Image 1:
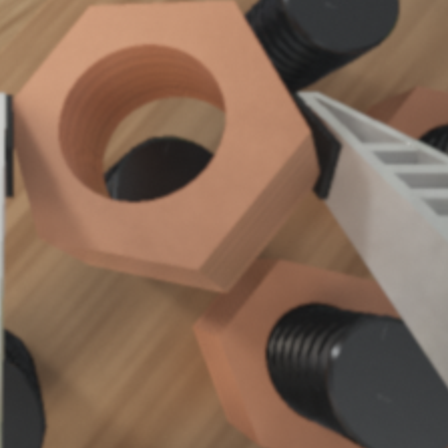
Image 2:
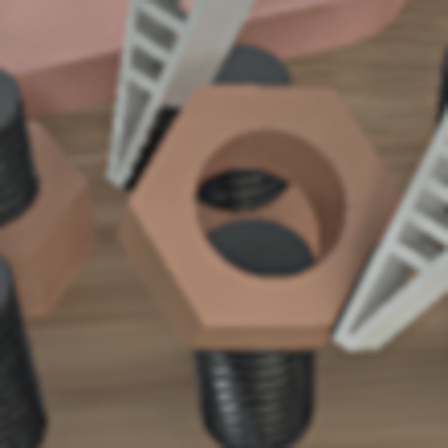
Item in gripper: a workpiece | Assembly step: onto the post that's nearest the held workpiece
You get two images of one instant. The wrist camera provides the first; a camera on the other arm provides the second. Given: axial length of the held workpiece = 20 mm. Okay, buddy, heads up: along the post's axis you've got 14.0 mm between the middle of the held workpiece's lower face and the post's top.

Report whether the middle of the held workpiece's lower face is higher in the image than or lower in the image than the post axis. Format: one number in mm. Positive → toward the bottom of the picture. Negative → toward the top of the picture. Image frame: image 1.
-4.2
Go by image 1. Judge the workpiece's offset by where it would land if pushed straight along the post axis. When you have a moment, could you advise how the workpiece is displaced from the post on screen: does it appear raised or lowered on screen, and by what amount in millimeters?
Raised, 4.2 mm
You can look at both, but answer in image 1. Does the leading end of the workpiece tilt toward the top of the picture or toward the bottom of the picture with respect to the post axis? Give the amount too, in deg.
11° down
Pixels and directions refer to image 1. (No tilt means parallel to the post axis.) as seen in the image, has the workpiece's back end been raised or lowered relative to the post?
it's been raised.
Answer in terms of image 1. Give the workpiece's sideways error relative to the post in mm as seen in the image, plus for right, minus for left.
-3.5 mm
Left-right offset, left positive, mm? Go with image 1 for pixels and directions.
3.5 mm
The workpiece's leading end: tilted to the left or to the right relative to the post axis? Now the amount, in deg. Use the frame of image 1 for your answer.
26° right
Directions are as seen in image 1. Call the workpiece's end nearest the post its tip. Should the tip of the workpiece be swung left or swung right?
It should be swung left.
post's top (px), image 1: x=174, y=195
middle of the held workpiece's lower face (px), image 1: x=172, y=163
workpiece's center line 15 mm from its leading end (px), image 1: x=147, y=132
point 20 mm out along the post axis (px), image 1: x=206, y=184
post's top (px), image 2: x=251, y=263
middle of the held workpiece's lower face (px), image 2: x=247, y=235
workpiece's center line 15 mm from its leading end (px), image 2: x=264, y=212
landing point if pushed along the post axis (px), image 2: x=250, y=287
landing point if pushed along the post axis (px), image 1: x=154, y=173
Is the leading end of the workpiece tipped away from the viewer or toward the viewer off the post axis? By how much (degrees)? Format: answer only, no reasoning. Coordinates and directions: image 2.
27° away
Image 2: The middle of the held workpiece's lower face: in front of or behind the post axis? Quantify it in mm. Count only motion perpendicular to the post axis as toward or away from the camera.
5.5 mm in front
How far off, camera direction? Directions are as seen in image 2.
5.5 mm too close to the camera.
